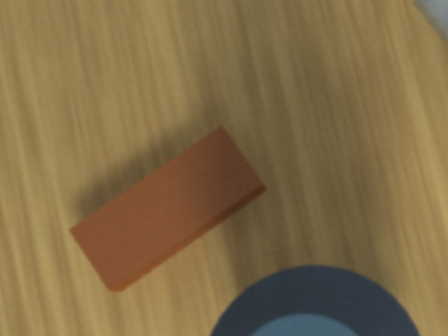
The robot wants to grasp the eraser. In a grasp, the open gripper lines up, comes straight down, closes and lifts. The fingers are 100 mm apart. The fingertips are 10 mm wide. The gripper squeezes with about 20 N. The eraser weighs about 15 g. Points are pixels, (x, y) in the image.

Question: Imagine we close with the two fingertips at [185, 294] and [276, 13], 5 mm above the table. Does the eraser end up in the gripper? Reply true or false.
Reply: false
